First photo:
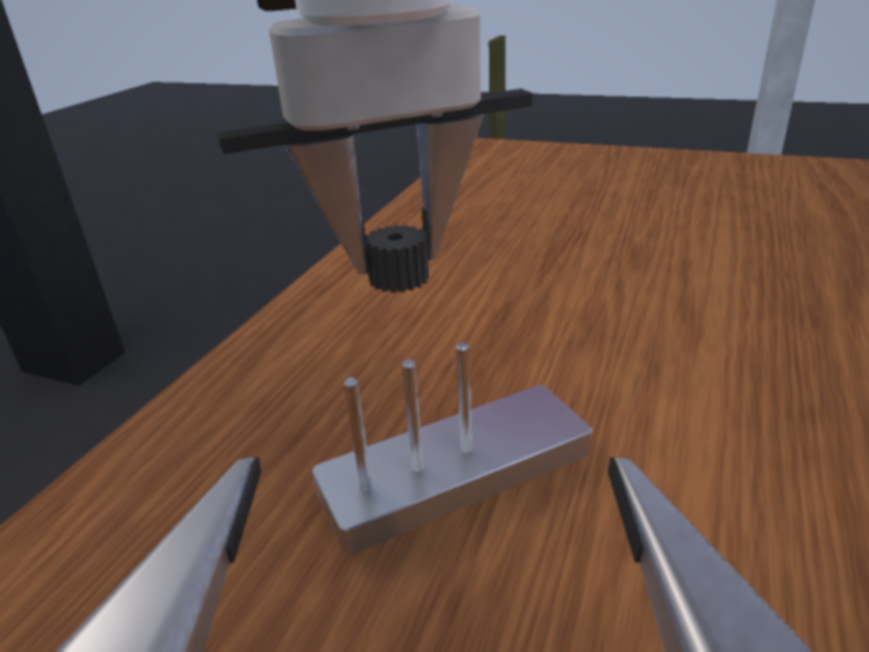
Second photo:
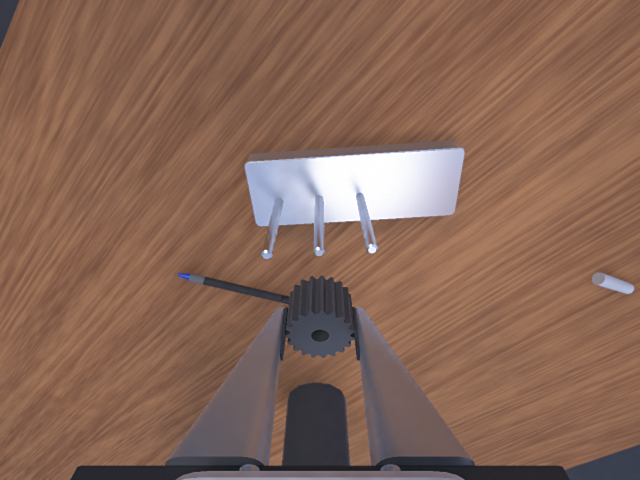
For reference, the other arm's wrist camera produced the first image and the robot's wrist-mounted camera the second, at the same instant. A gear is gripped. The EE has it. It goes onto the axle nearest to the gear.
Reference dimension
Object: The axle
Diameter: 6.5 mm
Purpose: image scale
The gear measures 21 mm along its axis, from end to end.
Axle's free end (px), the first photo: (408, 362)
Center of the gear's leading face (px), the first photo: (399, 278)
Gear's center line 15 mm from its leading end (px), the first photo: (396, 248)
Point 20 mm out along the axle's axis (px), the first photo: (405, 326)
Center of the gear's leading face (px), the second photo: (320, 299)
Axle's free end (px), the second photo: (319, 253)
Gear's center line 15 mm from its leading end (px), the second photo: (320, 324)
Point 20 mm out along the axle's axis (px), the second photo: (319, 275)
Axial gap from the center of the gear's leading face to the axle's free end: 43 mm
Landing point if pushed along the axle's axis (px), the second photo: (320, 245)
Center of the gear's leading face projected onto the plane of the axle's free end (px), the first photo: (406, 356)
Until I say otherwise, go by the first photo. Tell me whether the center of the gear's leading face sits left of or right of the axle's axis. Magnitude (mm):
1 mm left
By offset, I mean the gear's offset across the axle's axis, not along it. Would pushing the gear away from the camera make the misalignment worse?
Yes
